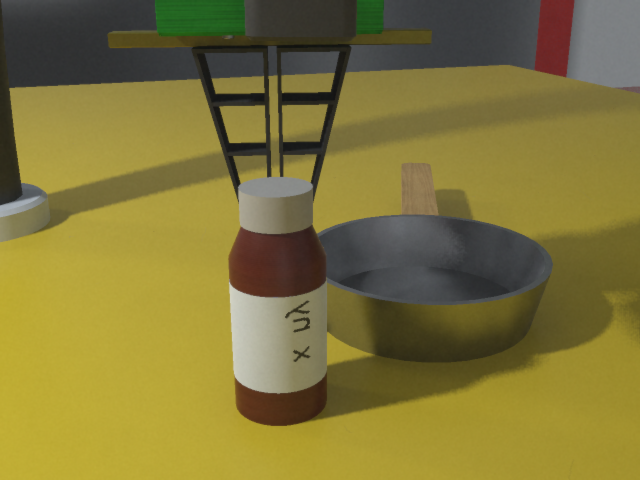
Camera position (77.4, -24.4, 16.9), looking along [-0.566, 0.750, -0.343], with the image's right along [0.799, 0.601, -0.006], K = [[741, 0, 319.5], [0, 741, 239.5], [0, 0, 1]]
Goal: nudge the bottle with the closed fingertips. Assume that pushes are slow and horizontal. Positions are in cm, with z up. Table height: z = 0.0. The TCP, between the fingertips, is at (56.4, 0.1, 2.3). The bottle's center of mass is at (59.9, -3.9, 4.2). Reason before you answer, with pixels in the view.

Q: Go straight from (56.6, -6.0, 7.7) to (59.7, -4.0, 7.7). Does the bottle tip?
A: Center of mass: (278, 309)
Path: (176, 222) to (272, 224)
The push is 7.7 cm up, and the edge of the base is 1.9 cm past the center of mass.
Tipping takes table friction over about 0.2, and most tables have more.
Answer: Yes
